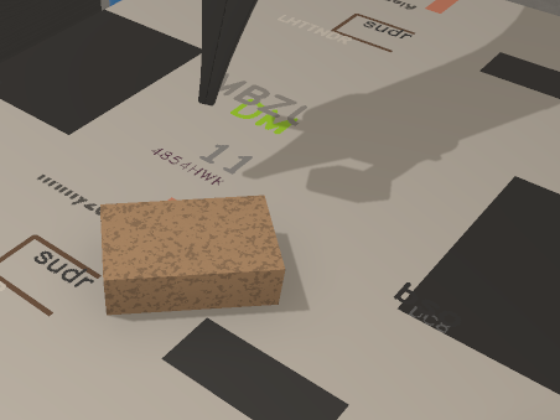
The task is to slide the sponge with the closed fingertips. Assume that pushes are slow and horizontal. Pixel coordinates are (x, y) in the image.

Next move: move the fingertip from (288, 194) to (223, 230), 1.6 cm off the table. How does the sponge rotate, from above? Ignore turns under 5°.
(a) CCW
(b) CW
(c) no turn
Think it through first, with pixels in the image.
In the image, it goes mostly left.
The center of mass is at (187, 253).
The push's line passes through the center of mass.
Pushing left, through the center of mass, slides it with almost no turn.
Answer: c
